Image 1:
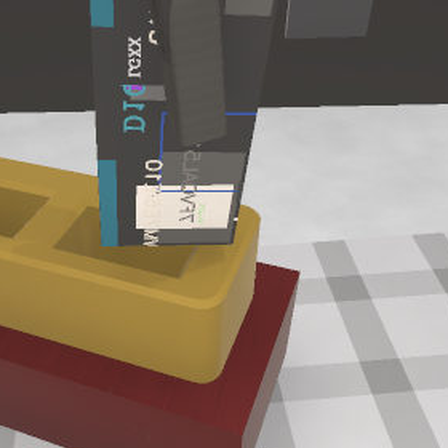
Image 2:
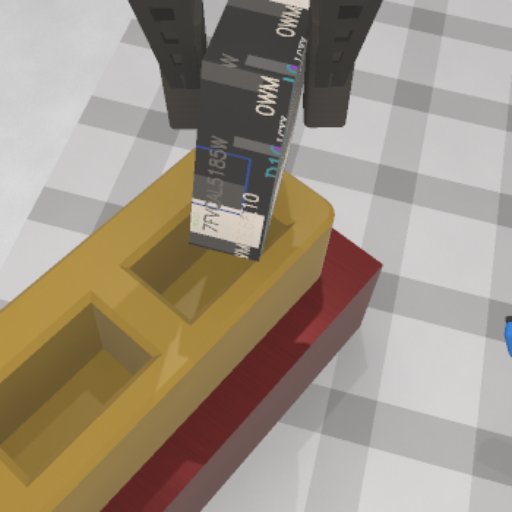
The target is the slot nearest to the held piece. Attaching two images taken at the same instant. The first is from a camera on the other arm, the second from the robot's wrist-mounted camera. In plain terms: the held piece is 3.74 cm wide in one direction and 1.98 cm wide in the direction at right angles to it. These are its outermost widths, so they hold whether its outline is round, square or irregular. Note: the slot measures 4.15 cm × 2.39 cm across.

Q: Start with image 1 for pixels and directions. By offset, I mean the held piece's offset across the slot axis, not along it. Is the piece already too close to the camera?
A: Yes
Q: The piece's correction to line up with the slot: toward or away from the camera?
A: Away
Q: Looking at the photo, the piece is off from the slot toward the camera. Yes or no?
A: Yes
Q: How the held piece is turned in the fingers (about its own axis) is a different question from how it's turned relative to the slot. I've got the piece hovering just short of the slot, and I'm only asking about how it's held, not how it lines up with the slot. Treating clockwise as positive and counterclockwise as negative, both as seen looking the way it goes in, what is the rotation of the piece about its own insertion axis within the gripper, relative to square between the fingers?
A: 14°
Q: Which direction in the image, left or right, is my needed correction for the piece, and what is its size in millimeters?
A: Left, 11.2 mm
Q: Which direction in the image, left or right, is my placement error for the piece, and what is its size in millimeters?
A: Right, 11.2 mm
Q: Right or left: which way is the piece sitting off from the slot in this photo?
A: right
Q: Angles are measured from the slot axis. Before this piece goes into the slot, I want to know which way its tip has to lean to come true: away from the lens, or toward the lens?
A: Toward the lens
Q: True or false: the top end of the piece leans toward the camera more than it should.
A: True
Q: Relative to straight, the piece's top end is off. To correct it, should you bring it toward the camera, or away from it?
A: away
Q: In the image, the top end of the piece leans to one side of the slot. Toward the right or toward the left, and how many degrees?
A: Toward the right, 5°
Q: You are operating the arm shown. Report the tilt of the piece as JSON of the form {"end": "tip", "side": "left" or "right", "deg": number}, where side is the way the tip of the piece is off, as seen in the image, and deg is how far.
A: {"end": "tip", "side": "left", "deg": 5}
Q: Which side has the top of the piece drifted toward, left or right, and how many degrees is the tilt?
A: Right, 5°
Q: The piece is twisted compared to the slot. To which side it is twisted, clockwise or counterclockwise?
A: Counterclockwise
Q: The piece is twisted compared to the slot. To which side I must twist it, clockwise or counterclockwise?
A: Clockwise
